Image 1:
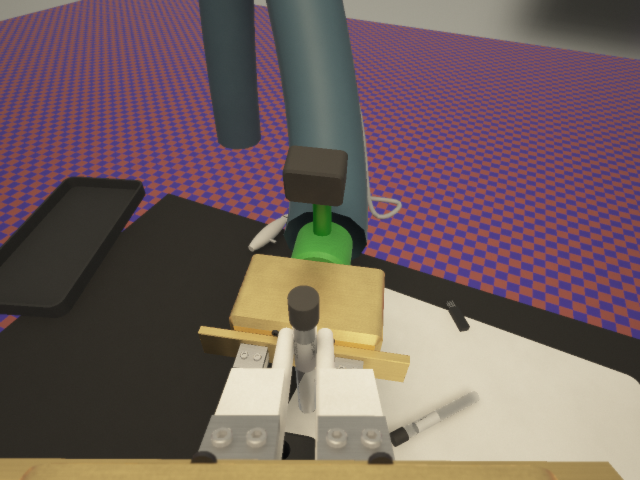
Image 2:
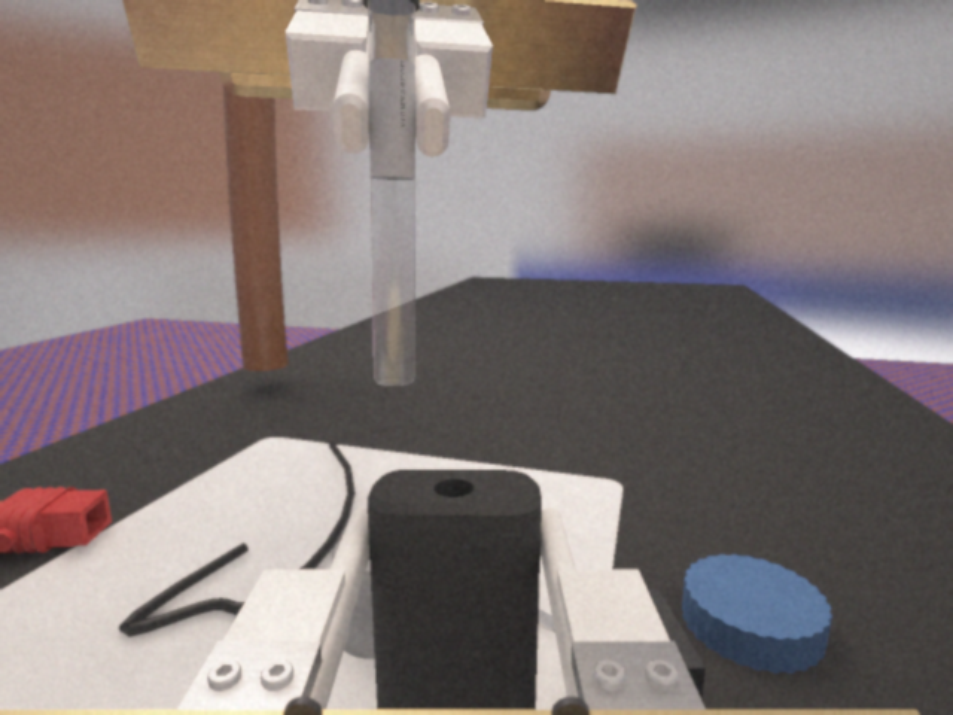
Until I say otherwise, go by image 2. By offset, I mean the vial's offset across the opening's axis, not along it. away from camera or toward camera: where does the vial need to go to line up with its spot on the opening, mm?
away from camera, 10.1 mm
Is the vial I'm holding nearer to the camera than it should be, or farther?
It's nearer than it should be.
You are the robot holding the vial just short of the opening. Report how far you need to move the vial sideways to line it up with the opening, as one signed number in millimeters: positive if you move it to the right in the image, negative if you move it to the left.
+12.3 mm
